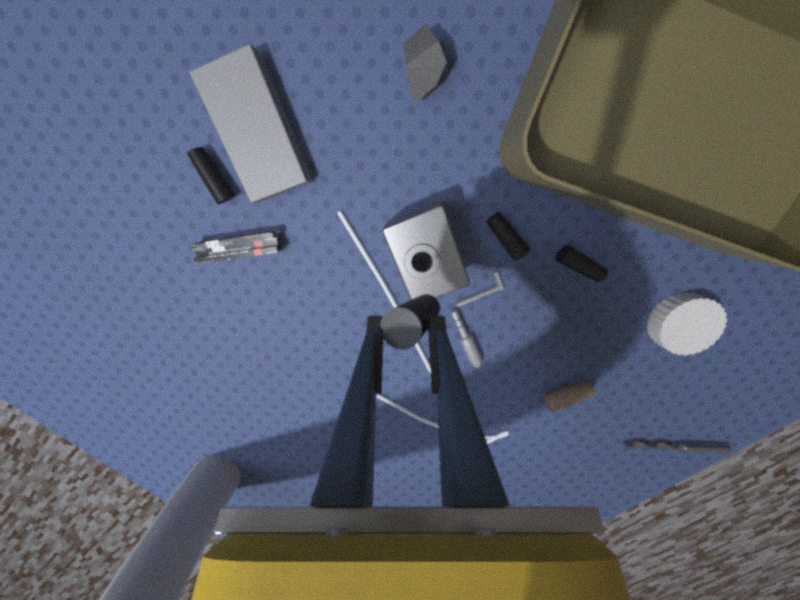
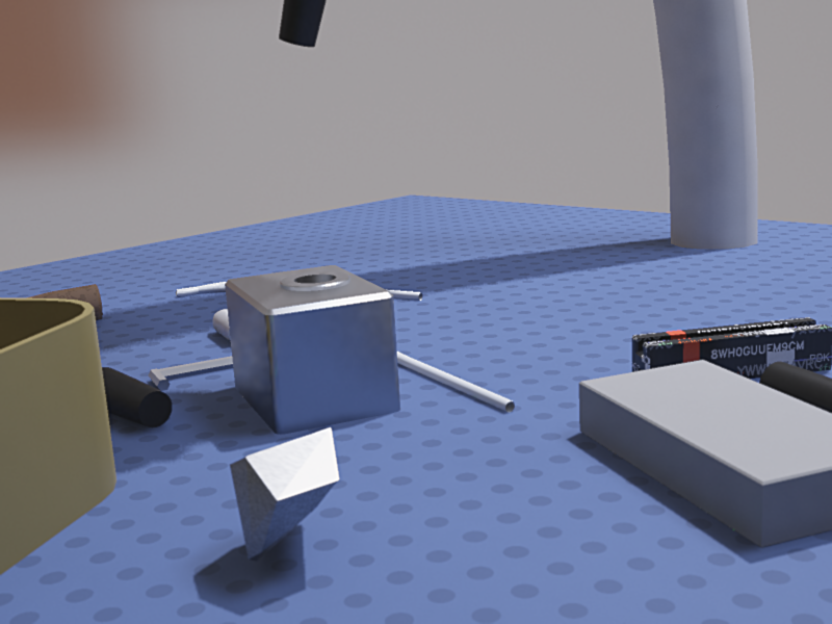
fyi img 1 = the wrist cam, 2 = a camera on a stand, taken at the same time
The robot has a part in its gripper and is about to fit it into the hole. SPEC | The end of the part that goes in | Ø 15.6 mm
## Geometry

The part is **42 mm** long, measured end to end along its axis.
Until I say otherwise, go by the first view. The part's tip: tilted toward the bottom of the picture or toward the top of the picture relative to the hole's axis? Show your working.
Tip at (426, 307)
30 mm back along its center line: (409, 321)
If it were straight, that would be at (430, 333)
The difference has a component of 10.3 px toward the top of the picture
At about 2.19 px/mm, that's 10.3 / 2.19 = 4.7 mm
Its tail end leans asin(4.7 / 30) = 9° that way, so its tip points toward the bottom of the picture
=> down
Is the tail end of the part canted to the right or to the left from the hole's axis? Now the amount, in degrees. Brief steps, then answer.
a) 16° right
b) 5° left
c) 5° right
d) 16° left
Tip at (426, 307)
30 mm back along its center line: (409, 321)
If it were straight, that would be at (430, 333)
The difference has a component of 20.6 px to the left
At about 2.41 px/mm, that's 20.6 / 2.41 = 8.5 mm
Its tail end leans asin(8.5 / 30) = 16° that way, so its tip points to the right
=> d
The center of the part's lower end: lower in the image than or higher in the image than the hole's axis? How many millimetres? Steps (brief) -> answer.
Tip at (426, 307), hole at (421, 262)
Gap along the axis ≈ 89.4 mm
Pushed straight in, it lands at (421, 265)
Its miss has a component of 3.1 px toward the bottom of the picture
Scale that way ≈ 1.28 px/mm
Offset = 3.1 / 1.28 = 2.4 mm
=> 2.4 mm lower
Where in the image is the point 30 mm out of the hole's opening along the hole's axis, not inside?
(423, 272)
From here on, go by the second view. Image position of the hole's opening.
(315, 278)
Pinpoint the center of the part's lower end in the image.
(296, 42)
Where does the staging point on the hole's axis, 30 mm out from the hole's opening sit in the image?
(308, 202)
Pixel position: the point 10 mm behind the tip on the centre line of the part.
(302, 15)
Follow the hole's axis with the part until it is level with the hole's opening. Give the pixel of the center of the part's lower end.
(315, 277)
